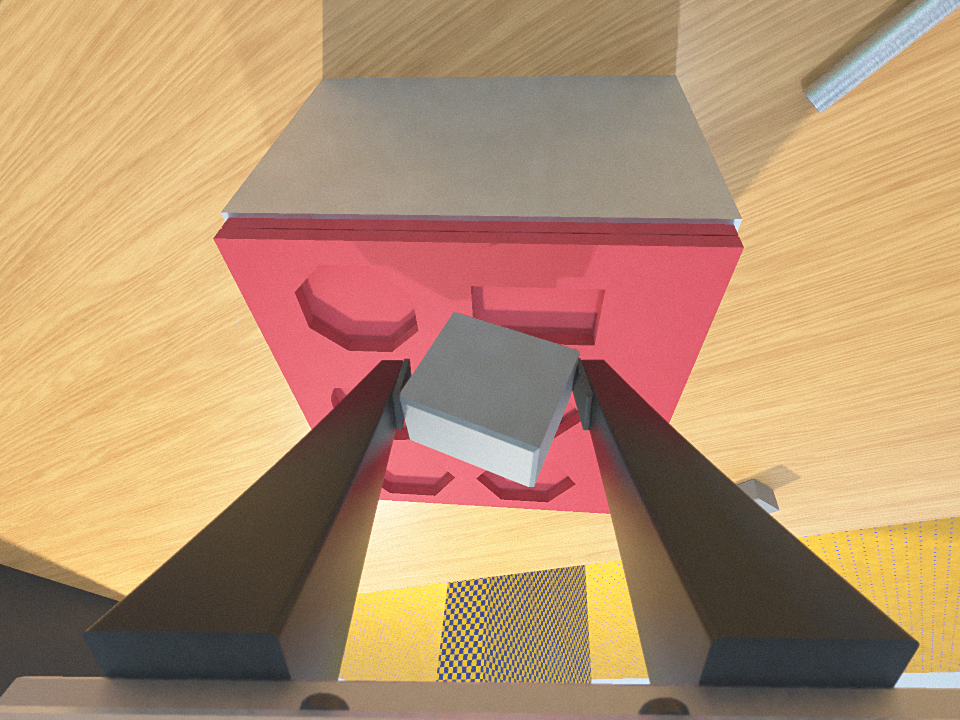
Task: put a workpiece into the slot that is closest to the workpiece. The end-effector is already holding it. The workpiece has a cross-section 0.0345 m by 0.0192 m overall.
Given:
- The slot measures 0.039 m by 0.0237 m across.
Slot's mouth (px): [535, 317]
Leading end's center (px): [514, 352]
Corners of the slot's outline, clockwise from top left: [470, 286], [605, 289], [594, 345], [474, 341]
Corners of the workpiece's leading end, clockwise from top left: [458, 312], [576, 349], [569, 389], [462, 354]
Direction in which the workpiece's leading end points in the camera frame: [0.41, -0.72, 0.56]
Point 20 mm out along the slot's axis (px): [534, 366]
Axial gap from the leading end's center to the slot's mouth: 21.6 mm
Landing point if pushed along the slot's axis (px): [517, 298]

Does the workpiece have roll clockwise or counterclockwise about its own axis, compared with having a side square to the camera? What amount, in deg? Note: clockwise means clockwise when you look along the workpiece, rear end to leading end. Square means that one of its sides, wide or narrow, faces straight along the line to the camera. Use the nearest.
Counterclockwise, 15°

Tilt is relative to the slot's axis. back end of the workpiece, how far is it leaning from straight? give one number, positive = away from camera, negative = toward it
+2°

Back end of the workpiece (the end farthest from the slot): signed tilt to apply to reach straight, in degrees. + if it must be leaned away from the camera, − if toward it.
-2°

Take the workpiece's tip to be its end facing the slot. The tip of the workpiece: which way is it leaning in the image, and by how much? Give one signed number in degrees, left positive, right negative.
-20°

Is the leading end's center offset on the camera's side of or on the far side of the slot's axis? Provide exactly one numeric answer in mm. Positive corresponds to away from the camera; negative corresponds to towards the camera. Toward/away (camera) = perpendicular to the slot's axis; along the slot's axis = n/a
-7.5

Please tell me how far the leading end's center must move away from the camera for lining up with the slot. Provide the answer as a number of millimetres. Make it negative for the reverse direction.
7.5
